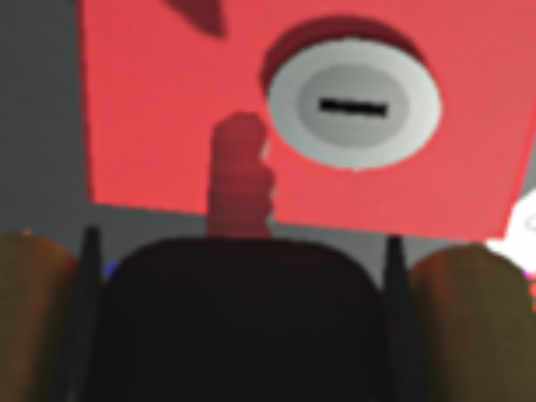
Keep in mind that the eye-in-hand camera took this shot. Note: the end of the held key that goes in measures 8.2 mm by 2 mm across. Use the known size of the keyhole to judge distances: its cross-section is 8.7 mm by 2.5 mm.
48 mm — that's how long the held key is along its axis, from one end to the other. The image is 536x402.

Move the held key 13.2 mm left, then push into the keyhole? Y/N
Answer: No. That move goes the wrong way. Swing the held key's back end 4 degrees left and 4 degrees away from the camera, pivoting on its leading end. Shift the held key 13.2 mm right. Then slide it straight in.
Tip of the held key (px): (246, 117)
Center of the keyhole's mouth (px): (353, 107)
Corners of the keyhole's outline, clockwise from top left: (319, 96), (388, 103), (386, 118), (317, 111)
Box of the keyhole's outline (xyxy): [317, 96, 388, 118]
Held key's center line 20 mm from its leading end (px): (243, 240)
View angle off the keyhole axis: 43 degrees
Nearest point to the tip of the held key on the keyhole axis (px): (352, 128)
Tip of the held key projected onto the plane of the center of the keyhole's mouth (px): (248, 96)
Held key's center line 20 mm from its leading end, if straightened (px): (228, 248)
